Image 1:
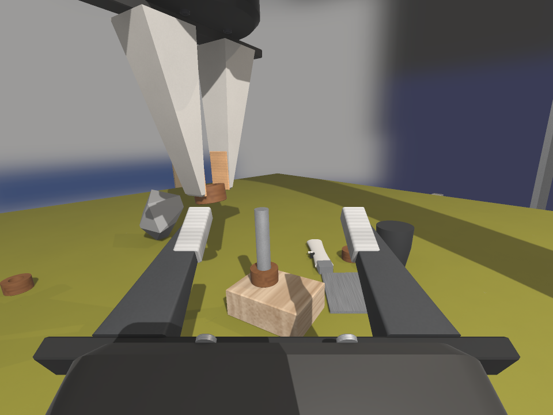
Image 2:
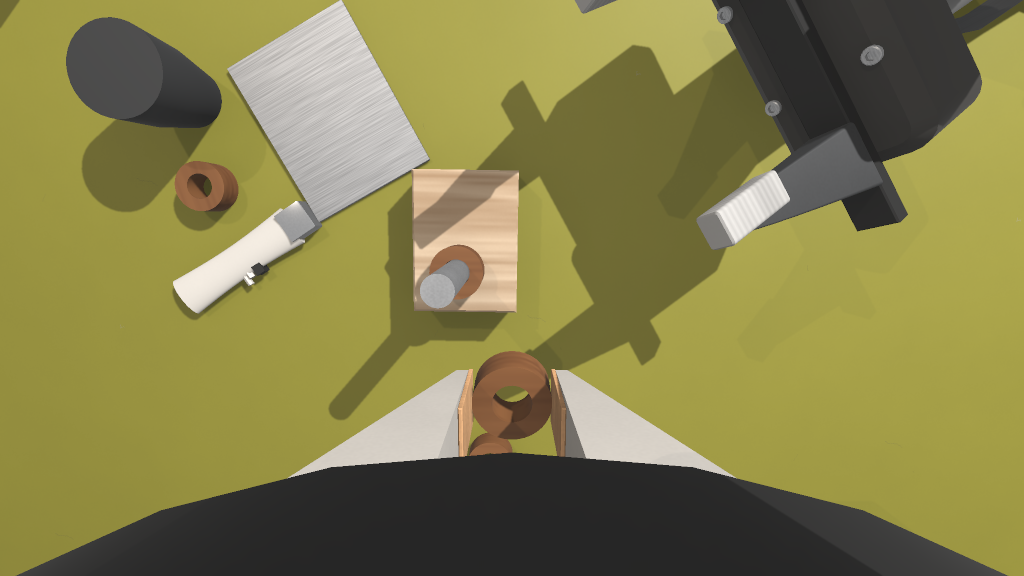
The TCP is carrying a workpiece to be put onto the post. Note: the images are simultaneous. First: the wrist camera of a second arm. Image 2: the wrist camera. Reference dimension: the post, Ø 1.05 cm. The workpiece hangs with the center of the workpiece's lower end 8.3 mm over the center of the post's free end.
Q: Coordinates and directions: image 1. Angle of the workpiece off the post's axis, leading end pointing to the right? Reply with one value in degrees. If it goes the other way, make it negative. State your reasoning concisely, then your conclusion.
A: Leading end at (211, 201)
10 mm back along its center line: (208, 187)
If it were straight, that would be at (210, 187)
The difference has a component of 1.3 px to the left
At about 1.48 px/mm, that's 1.3 / 1.48 = 0.9 mm
Its tail end leans asin(0.9 / 10) = 5° that way, so its leading end points to the right
Answer: 5
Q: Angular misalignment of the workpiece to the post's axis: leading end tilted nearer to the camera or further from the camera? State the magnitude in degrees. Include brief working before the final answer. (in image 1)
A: If it were straight, the workpiece would be seen about 77° from end-on
It's seen about 82° from end-on
Its tail end leans 82 - 77 = 5° further from the camera, so its leading end points nearer to the camera
Answer: Nearer, 5°
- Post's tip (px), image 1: (261, 209)
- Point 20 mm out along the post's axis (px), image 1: (260, 181)
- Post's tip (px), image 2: (437, 291)
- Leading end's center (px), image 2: (512, 384)
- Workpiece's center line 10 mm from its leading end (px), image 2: (511, 402)
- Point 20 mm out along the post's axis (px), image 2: (424, 303)
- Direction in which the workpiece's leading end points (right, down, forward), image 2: [0.00, -0.26, 0.96]
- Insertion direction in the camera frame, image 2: [0.00, -0.15, 0.99]
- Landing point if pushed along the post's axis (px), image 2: (512, 375)
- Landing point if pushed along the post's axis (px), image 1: (212, 212)
